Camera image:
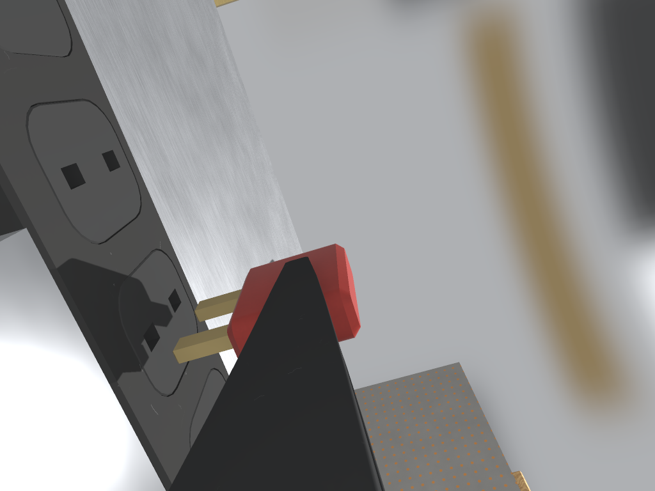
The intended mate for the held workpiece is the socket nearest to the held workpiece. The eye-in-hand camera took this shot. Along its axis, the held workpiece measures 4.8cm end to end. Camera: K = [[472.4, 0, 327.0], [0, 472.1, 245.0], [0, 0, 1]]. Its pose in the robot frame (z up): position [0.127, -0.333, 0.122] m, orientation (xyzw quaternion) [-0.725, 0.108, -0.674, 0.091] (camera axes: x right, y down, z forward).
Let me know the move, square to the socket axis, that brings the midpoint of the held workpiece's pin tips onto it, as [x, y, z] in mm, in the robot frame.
[2.1, 5.3, 0.0]
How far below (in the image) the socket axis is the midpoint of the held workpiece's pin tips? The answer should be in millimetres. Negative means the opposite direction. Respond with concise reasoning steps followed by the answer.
Leading end at (188, 330), socket at (164, 317)
Gap along the axis ≈ 6.8 mm
Pushed straight in, it lands at (166, 336)
Its miss has a component of 18.9 px toward the bottom of the picture
Scale that way ≈ 3.47 px/mm
Offset = 18.9 / 3.47 = 5.4 mm
Answer: 5.4
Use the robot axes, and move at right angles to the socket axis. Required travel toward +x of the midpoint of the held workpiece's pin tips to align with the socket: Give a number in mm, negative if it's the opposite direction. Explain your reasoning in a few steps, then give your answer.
Move toward the bottom of the picture ≈ -5.5 mm, along [-0.08, -1.00, 0.00]
Move away from the viewer ≈ 1.7 mm, along [1.00, -0.08, 0.00]
x: -5.5 × -0.08 + 1.7 × 1.0 = 2.1 mm
Answer: 2.1
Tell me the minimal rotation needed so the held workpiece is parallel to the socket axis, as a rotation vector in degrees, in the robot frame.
[0, 1, 0]
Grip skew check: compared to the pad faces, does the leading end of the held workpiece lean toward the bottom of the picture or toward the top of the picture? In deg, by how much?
Down, 1°
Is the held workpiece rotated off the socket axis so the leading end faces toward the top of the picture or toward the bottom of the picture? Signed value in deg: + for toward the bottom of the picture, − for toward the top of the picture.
0
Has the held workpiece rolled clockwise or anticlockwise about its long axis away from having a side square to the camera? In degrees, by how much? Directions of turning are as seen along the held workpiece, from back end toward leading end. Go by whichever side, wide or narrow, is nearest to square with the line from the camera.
Anticlockwise, 24°
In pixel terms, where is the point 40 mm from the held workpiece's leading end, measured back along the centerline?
(322, 291)
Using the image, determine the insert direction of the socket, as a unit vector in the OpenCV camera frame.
[-0.96, 0.28, 0.07]
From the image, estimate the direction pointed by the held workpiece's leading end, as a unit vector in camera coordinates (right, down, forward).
[-0.96, 0.28, 0.09]
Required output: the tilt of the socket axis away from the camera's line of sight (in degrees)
65°
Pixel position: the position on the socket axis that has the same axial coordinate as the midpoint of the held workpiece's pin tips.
(186, 311)
